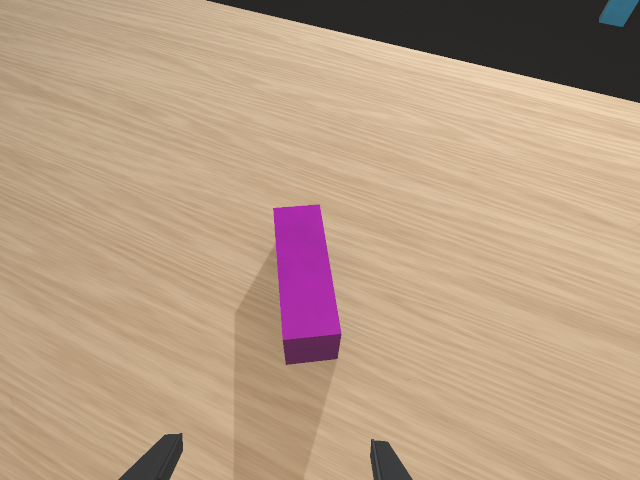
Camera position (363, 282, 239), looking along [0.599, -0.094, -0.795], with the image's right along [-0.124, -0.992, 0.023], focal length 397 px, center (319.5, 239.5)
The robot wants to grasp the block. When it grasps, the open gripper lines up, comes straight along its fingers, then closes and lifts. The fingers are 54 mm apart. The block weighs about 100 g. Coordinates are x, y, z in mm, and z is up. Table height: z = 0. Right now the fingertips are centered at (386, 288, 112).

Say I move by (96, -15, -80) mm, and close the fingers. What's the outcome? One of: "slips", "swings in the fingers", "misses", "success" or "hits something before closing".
success

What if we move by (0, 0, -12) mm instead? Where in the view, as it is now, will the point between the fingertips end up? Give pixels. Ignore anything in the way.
(279, 451)

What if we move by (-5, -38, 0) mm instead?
(410, 447)
